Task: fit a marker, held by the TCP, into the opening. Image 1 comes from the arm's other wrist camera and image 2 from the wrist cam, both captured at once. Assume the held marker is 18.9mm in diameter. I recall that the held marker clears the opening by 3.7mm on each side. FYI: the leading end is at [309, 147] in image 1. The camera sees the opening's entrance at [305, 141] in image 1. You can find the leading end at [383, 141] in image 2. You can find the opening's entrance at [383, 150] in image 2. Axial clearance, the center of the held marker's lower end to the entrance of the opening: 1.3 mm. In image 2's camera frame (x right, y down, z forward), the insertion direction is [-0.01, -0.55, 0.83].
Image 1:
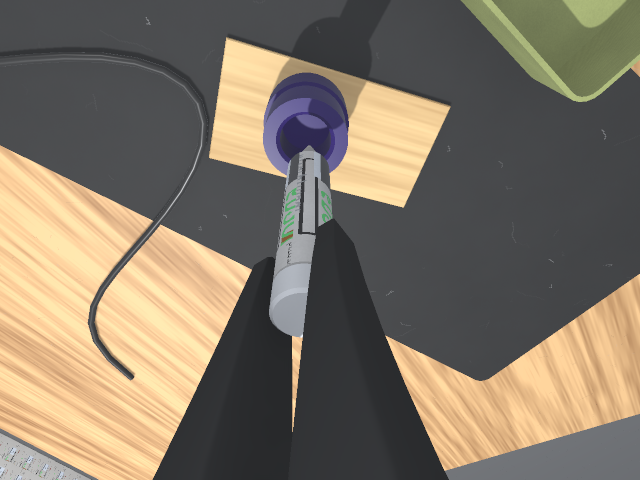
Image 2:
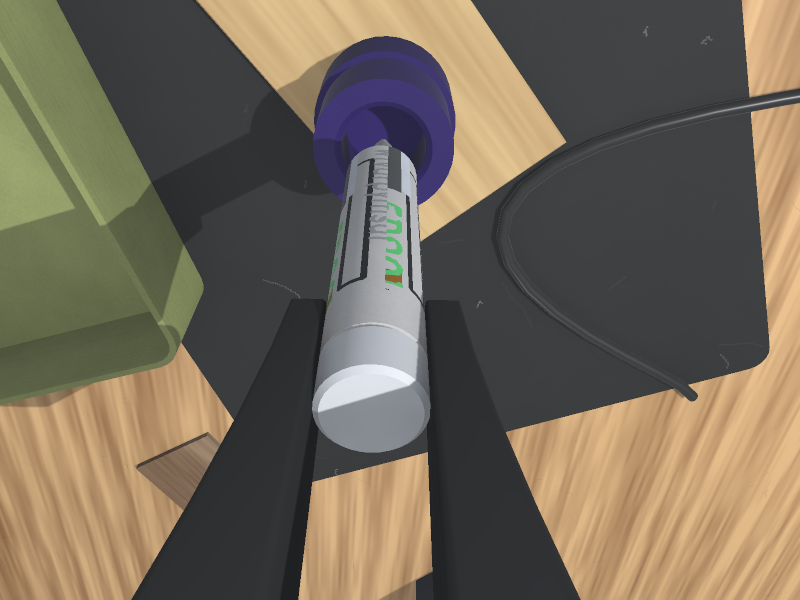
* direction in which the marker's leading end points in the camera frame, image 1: [-0.01, -0.57, 0.82]

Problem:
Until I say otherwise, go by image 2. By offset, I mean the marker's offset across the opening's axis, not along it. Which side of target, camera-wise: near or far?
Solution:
Near.
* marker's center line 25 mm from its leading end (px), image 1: [308, 167]
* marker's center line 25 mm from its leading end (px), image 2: [381, 175]
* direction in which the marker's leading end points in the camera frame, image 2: [-0.01, -0.55, 0.83]
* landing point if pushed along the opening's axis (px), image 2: [383, 140]

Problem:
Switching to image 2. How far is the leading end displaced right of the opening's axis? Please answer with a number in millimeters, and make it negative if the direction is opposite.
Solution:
0
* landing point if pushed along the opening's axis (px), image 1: [309, 146]

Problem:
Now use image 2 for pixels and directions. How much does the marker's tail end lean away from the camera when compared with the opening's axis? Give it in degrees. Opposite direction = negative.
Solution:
0
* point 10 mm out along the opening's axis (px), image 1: [305, 149]
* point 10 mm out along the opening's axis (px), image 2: [383, 162]
